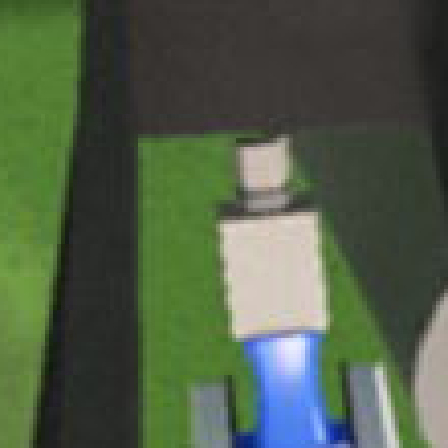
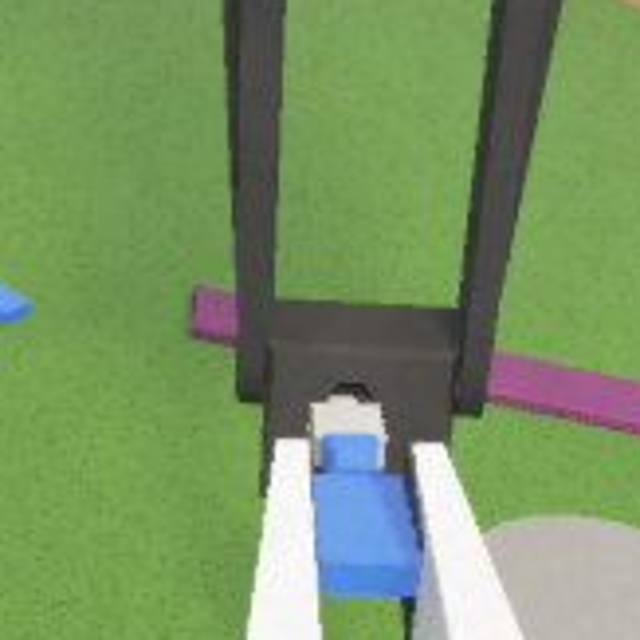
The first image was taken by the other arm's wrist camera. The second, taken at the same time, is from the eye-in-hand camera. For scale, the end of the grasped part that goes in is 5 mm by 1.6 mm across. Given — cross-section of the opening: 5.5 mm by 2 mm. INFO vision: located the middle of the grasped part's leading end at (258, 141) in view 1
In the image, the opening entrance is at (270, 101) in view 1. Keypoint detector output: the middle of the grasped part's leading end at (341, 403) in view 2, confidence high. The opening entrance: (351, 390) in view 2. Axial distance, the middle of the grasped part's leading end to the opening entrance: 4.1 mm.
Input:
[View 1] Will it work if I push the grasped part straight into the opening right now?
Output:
Not yet. Swing the grasped part's tail end 4.5° left and 6.9° away from the camera, pivoting on its tip. Shift the grasped part 0.13 cm right. Then slide it straight in.
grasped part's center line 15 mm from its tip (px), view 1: (275, 289)
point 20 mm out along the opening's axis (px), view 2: (347, 459)
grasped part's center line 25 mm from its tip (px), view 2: (352, 471)
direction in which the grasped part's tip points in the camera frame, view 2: [0.05, -0.41, 0.91]
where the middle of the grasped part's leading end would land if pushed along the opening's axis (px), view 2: (342, 389)
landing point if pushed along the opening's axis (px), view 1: (256, 102)
